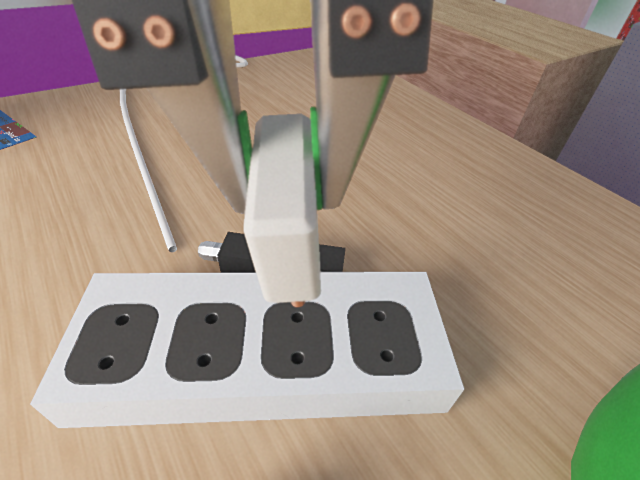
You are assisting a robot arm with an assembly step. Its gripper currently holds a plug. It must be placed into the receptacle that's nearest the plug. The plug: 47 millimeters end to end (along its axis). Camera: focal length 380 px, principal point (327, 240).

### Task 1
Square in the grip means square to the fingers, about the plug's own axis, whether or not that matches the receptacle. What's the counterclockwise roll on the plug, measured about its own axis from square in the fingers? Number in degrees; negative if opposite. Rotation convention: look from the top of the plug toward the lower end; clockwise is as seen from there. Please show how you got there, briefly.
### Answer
Across its lower end, its midline runs from (291, 276) to (304, 275)
Square in the fingers, that would run from (291, 276) to (304, 275)
So it's rolled about 0°
=> 0
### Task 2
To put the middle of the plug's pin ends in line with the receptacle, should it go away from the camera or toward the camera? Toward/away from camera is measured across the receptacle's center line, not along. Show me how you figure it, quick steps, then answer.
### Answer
Lower end at (298, 275), receptacle at (297, 336)
Gap along the axis ≈ 43.9 mm
Pushed straight in, it lands at (297, 346)
Its miss has a component of 9.8 px toward the camera
Scale that way ≈ 2.19 px/mm
Offset = 9.8 / 2.19 = 4.5 mm
=> Away
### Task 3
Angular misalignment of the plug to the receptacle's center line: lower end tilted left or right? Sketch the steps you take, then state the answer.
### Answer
Lower end at (298, 275)
30 mm back along its center line: (288, 211)
If it were straight, that would be at (299, 203)
The difference has a component of 10.8 px left
At about 3.8 px/mm, that's 10.8 / 3.8 = 2.8 mm
Its top leans asin(2.8 / 30) = 5° that way, so its lower end points right
=> Right
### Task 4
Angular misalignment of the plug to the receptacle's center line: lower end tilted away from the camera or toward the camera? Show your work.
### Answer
If it were straight, the plug would be seen about 40° from end-on
It's seen about 35° from end-on
Its top leans 40 - 35 = 5° toward the camera, so its lower end points away from the camera
=> Away
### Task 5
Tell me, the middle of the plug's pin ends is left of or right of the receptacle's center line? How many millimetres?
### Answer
Left, 0.1 mm
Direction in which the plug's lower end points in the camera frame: [0.02, 0.63, 0.77]
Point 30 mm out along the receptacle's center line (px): (298, 291)
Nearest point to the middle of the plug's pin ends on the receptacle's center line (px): (298, 265)
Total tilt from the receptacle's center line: 8°
